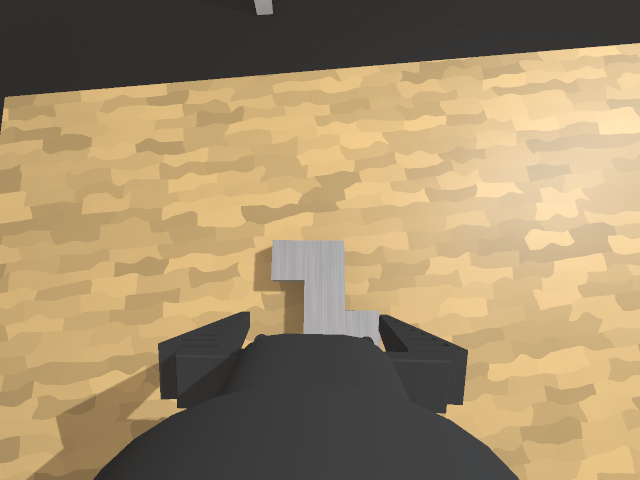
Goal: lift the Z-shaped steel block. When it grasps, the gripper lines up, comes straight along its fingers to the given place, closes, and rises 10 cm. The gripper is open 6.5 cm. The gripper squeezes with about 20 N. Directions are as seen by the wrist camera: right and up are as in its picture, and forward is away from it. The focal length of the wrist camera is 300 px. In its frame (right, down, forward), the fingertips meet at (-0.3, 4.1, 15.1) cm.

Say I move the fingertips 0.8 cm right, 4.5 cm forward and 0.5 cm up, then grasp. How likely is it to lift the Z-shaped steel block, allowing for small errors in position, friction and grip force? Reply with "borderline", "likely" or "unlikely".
borderline
